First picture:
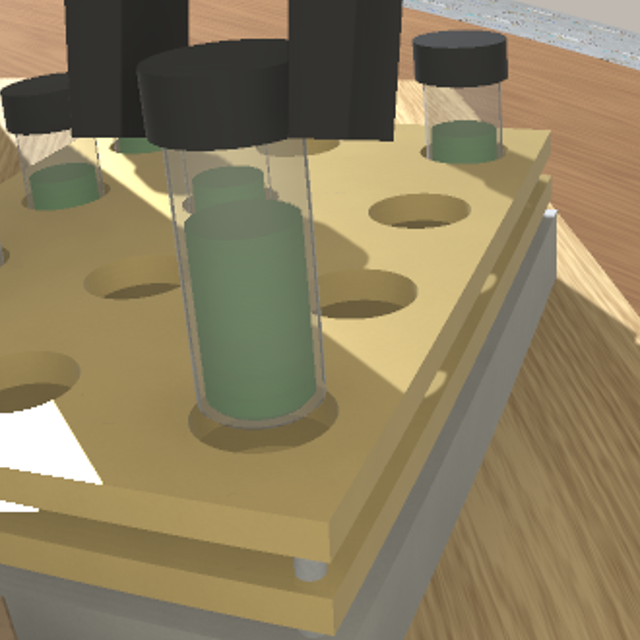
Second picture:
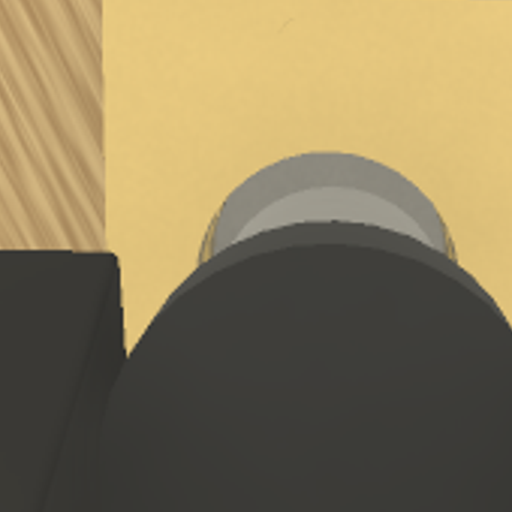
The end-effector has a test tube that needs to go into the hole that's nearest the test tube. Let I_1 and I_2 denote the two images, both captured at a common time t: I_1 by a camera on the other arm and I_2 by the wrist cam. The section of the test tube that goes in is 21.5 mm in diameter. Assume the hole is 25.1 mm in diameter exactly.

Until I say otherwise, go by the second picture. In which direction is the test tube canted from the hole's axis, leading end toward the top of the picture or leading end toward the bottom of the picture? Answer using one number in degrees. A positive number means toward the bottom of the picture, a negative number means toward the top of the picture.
0
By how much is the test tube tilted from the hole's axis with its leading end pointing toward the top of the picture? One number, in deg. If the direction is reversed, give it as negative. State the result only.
0
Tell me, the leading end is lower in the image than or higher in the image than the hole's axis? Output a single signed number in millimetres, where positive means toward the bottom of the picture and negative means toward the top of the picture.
+1
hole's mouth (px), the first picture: [263, 413]
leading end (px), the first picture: [261, 399]
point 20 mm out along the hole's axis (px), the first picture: [251, 303]
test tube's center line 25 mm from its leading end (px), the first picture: [247, 259]
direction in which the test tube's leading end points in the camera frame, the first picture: [0.13, 0.88, 0.46]
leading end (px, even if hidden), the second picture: [332, 302]
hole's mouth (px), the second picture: [327, 286]
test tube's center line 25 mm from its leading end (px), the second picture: [331, 356]
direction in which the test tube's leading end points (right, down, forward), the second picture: [-0.02, -0.29, 0.96]
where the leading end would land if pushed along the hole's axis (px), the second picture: [332, 298]
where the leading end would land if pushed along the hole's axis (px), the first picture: [262, 409]
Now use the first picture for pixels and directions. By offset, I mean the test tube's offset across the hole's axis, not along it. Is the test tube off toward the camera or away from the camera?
away from the camera
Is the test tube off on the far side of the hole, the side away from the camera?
Yes
